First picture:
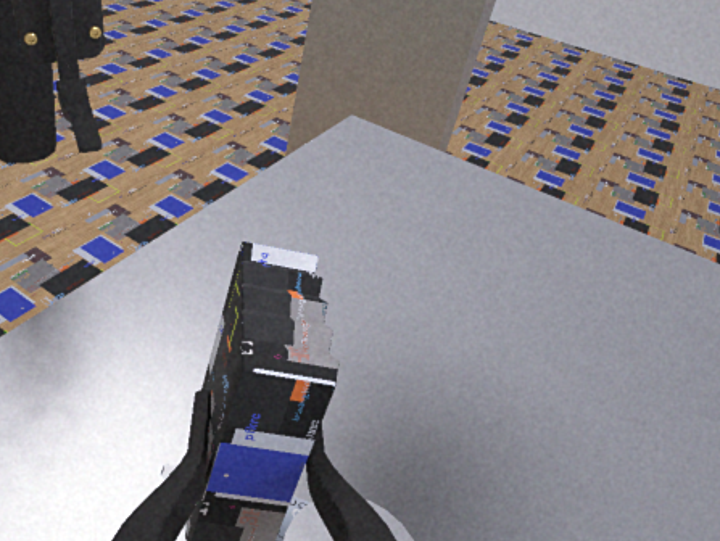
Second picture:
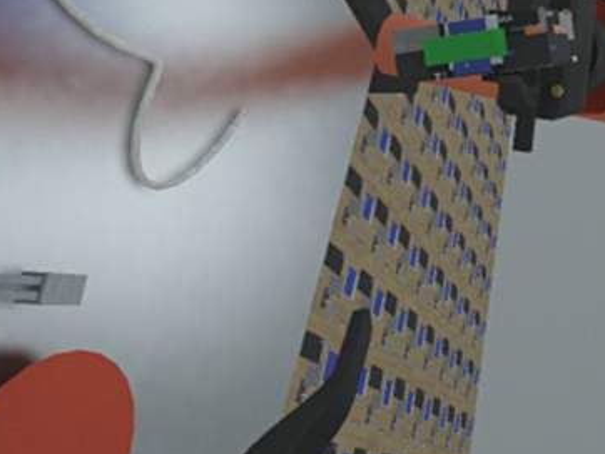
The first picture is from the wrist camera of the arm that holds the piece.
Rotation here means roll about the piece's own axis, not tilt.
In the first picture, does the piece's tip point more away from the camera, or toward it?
Away

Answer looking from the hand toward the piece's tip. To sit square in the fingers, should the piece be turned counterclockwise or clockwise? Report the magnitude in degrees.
Counterclockwise, 13°

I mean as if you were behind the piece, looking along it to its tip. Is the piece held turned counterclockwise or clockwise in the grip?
Clockwise

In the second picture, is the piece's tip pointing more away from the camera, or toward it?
Toward

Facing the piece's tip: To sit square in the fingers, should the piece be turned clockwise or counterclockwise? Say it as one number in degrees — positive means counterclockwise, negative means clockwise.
-13
